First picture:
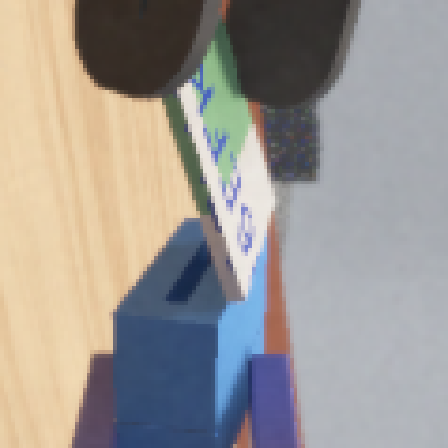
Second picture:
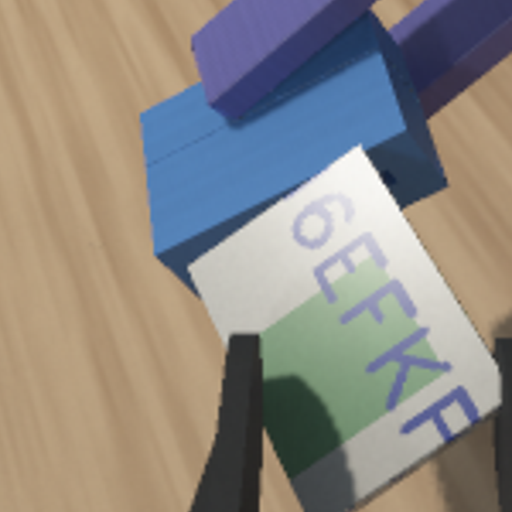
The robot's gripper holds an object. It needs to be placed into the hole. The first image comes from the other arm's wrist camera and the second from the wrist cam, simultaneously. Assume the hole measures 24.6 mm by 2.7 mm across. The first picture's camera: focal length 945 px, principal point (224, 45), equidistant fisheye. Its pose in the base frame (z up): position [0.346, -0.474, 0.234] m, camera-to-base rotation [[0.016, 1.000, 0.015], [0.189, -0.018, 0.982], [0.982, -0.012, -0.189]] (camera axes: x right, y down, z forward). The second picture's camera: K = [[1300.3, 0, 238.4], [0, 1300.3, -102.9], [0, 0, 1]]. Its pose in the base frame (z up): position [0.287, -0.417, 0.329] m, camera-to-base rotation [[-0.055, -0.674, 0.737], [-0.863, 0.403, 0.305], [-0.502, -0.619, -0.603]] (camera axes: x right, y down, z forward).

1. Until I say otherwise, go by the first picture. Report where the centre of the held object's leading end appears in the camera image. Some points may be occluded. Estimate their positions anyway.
(253, 248)

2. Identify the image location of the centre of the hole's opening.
(199, 263)

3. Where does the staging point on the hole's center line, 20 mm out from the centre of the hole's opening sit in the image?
(201, 108)

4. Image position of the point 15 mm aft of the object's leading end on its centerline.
(220, 140)

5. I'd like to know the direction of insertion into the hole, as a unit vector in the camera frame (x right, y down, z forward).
[-0.02, 0.99, 0.15]

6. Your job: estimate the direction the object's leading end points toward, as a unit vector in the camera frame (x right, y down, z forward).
[0.27, 0.92, 0.27]

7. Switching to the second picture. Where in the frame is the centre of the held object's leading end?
(275, 208)

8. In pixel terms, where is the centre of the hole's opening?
(301, 221)

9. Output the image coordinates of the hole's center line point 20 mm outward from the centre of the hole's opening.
(334, 368)

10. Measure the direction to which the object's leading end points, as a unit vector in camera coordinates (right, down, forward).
[-0.41, -0.63, 0.66]

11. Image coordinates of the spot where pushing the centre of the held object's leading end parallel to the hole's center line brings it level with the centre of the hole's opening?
(272, 191)

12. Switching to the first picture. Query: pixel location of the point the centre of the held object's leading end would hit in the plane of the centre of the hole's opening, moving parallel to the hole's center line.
(253, 268)

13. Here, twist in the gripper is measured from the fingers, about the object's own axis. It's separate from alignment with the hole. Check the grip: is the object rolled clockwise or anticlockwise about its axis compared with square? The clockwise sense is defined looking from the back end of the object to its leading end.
Anticlockwise

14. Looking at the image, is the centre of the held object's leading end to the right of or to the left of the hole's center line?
Right

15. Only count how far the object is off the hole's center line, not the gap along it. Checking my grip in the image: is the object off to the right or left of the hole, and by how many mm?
Right, 7 mm

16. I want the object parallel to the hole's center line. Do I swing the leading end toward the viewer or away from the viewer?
Toward

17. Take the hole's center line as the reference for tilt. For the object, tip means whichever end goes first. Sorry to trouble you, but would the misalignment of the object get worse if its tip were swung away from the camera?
Yes

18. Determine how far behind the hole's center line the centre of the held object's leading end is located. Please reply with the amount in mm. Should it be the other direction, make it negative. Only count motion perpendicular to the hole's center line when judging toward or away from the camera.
-1

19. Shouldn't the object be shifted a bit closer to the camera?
No

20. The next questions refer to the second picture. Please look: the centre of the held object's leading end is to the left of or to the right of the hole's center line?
Left

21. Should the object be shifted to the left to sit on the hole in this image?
No

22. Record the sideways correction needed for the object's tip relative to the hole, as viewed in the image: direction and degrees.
Right, 15°

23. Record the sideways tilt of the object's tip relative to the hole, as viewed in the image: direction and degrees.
Left, 15°
